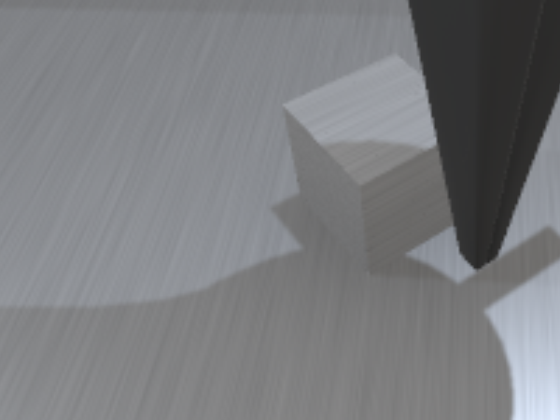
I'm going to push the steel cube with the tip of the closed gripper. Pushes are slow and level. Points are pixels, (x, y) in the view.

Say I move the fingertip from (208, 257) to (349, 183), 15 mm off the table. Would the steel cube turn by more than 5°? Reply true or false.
false
